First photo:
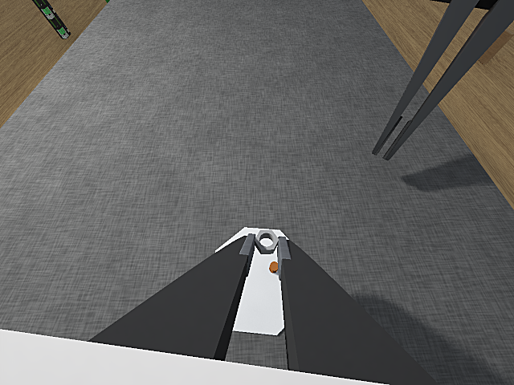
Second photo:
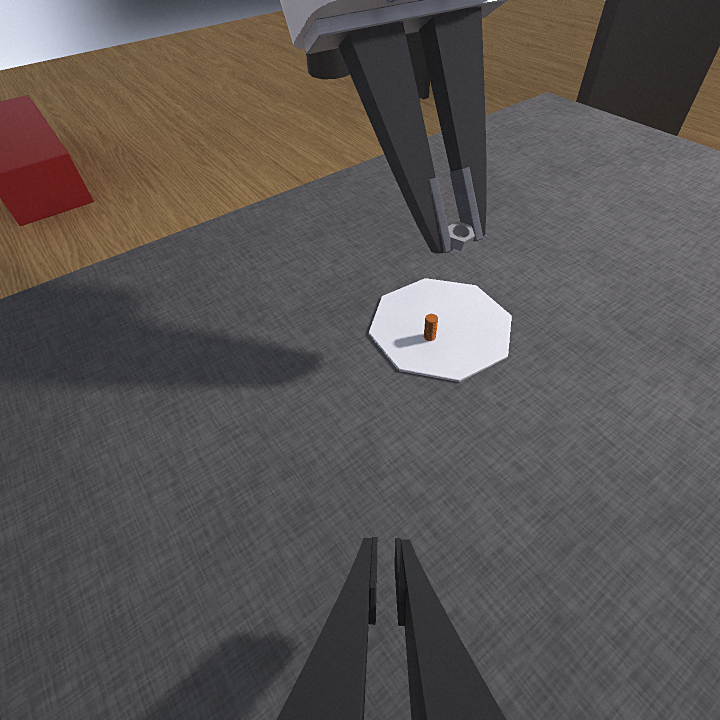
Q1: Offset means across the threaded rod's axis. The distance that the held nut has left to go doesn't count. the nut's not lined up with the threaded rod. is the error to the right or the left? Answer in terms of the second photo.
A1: to the right
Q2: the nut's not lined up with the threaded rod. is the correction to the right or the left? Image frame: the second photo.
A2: to the left
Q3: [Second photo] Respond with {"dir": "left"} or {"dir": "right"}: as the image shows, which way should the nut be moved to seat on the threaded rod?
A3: {"dir": "left"}
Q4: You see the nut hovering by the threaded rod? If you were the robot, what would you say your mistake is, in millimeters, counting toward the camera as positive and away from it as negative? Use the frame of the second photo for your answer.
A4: -1.8 mm
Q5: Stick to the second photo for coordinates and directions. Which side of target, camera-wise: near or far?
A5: Far.
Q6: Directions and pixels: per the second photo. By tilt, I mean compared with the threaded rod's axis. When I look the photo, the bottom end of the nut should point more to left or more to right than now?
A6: right
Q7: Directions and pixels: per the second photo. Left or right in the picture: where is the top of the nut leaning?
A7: Right
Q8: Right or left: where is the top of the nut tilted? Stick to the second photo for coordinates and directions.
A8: right
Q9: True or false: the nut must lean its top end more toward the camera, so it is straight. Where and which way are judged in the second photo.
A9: False
